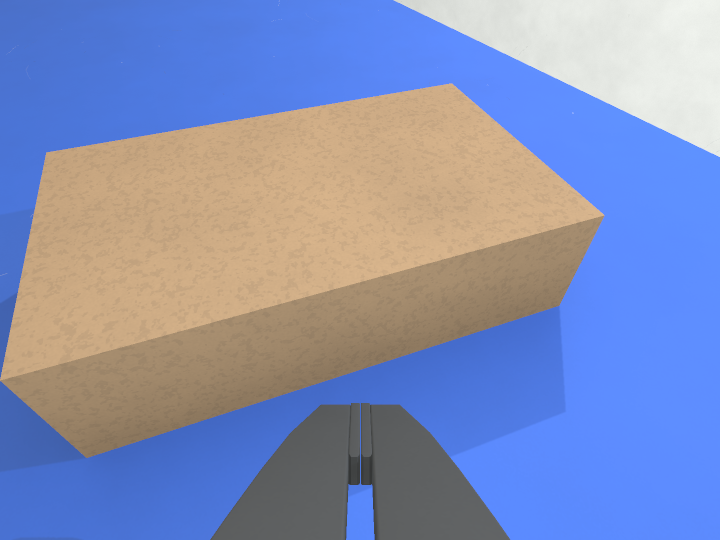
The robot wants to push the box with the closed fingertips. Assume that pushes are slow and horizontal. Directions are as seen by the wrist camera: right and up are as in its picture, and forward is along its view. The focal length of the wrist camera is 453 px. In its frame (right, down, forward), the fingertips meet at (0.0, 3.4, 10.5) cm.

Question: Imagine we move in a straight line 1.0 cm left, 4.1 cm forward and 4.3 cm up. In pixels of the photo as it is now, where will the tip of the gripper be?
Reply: (328, 241)

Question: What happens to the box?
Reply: It slides along with almost no turn.
